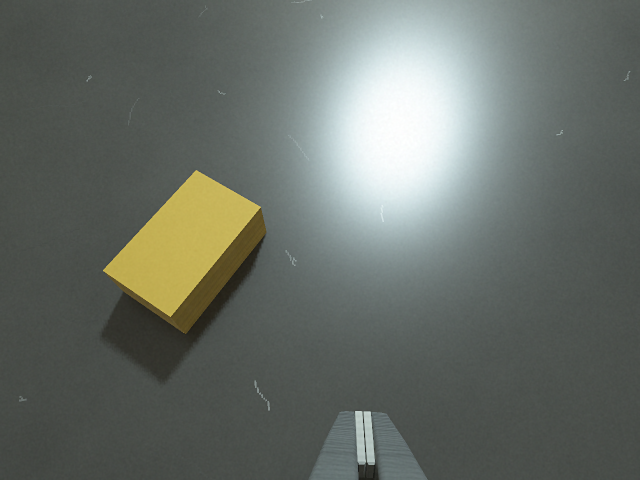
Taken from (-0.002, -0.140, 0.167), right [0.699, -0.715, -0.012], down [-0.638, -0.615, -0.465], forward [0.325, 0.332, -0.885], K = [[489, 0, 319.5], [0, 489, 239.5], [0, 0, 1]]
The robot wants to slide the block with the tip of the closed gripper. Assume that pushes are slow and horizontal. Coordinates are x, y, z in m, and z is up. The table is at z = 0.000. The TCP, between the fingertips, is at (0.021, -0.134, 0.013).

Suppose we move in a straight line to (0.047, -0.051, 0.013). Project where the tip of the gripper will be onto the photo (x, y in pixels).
(244, 200)

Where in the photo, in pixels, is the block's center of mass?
(191, 249)

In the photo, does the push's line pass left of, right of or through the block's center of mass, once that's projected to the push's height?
Right of it

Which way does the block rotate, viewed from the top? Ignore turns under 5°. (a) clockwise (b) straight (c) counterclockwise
c

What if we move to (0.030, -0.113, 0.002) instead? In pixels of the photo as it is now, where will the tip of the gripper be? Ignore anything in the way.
(332, 357)
